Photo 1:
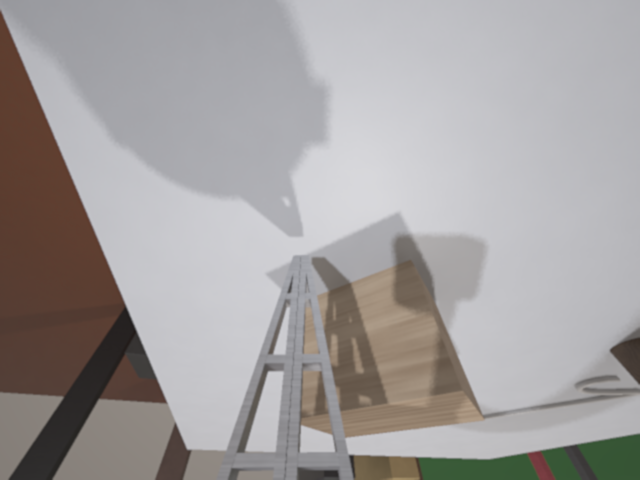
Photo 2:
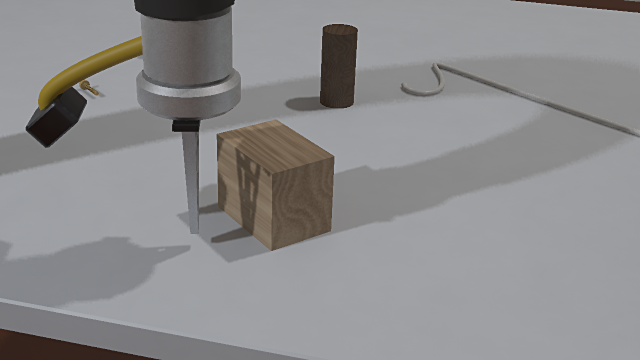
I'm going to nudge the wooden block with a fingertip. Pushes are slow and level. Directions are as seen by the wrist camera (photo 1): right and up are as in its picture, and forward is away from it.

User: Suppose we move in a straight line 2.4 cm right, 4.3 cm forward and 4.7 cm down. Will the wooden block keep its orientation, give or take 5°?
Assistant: No.

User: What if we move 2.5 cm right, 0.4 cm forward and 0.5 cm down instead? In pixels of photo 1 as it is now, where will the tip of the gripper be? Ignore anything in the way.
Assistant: [345, 268]

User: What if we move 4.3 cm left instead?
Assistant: [223, 259]
